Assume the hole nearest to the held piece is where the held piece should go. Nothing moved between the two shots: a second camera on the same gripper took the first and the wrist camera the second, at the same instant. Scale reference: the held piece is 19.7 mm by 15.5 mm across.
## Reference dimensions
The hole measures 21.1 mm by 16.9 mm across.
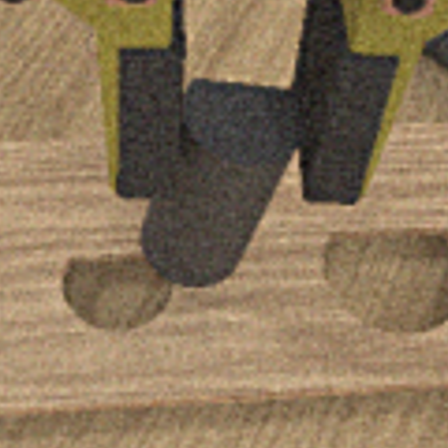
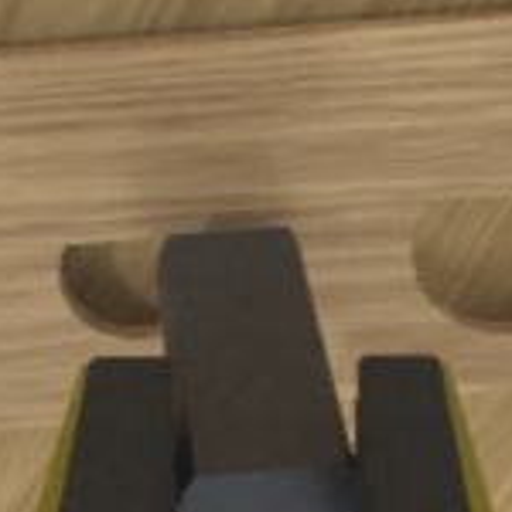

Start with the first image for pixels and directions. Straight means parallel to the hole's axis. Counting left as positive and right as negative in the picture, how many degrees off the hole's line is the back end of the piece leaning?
-7.7°
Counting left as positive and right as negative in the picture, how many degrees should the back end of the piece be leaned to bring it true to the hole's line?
7.7°
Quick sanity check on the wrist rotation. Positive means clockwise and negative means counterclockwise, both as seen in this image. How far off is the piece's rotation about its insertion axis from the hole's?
4.9°
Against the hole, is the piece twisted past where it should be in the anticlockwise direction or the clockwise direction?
clockwise
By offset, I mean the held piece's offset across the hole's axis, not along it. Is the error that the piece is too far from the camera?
Yes
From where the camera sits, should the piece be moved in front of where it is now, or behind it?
in front
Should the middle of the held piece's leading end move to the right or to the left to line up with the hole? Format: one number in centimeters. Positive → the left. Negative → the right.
1.3
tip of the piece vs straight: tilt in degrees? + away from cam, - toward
+5.1°
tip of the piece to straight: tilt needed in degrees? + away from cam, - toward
-5.1°
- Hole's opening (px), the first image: (117, 282)
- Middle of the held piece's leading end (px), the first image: (192, 240)
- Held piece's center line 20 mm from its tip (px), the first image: (214, 186)
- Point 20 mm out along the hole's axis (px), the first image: (118, 221)
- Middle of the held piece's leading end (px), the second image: (229, 264)
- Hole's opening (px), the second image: (132, 278)
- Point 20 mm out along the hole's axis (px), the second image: (118, 362)
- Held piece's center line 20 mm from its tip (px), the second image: (246, 362)
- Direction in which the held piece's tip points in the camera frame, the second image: [-0.16, -0.52, 0.84]
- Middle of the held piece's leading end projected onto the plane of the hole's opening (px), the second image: (230, 242)
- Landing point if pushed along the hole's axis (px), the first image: (190, 257)
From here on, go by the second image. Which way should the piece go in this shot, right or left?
It should go left.
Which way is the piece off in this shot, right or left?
It's off to the right.
